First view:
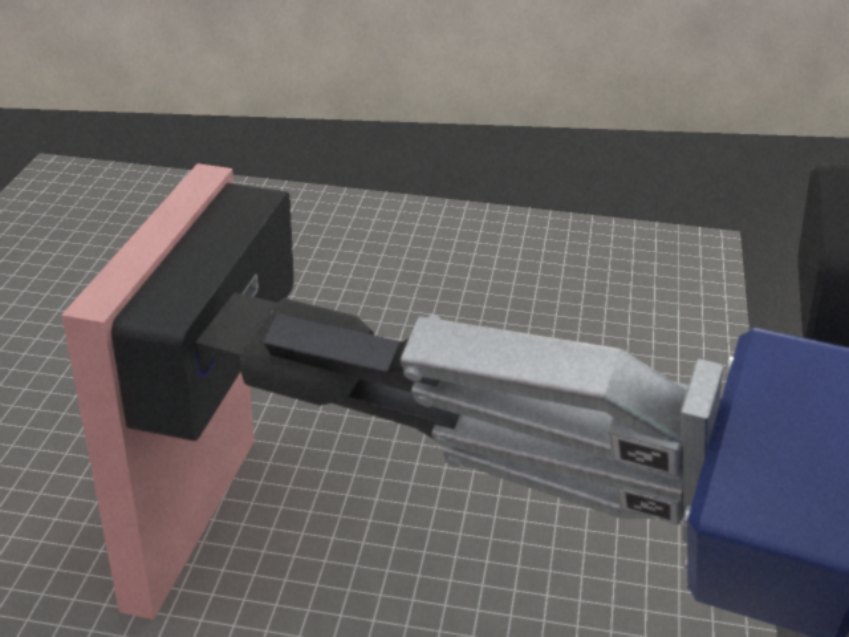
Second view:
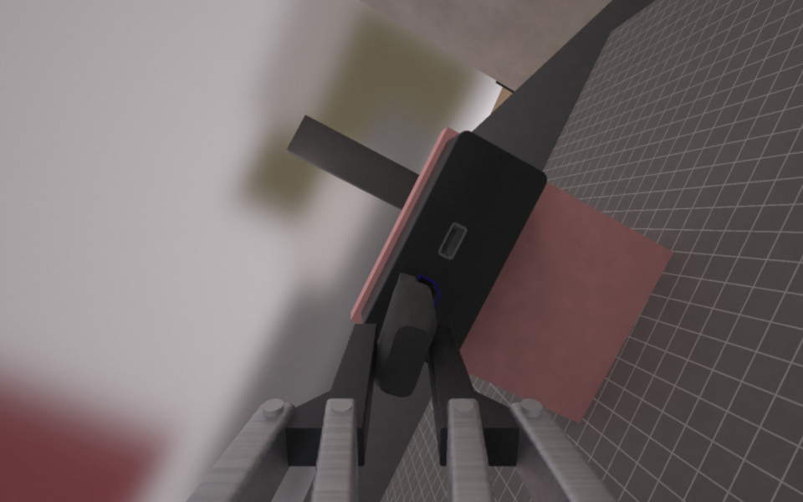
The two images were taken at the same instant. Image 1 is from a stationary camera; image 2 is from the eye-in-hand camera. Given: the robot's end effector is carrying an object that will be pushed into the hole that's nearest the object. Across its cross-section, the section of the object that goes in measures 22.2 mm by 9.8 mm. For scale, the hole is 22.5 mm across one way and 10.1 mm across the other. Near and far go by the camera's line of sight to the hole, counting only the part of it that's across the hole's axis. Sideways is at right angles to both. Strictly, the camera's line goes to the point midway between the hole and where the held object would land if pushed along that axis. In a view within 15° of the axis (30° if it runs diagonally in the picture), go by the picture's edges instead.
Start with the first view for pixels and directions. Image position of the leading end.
(218, 328)
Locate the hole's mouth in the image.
(213, 345)
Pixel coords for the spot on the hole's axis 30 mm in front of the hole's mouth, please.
(308, 362)
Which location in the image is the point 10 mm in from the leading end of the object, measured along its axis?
(247, 336)
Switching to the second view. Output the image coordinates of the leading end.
(404, 301)
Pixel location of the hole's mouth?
(418, 307)
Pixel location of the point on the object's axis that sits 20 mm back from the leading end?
(404, 323)
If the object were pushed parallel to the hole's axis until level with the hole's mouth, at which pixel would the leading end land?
(403, 300)
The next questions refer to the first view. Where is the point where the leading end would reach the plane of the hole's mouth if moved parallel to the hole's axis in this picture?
(211, 327)
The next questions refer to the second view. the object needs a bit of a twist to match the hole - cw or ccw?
cw
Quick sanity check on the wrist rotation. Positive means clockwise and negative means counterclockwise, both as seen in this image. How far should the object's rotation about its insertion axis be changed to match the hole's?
10°
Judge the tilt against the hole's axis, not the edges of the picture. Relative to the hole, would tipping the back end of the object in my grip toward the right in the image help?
Yes
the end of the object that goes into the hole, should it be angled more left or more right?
left
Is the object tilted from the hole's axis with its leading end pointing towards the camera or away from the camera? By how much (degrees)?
Towards, 4°
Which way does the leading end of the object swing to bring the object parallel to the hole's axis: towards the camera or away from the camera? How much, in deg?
Away, 4°
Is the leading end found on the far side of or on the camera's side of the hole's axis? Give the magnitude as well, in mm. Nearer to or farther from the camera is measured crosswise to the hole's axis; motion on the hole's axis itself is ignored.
Camera's side, 5.6 mm
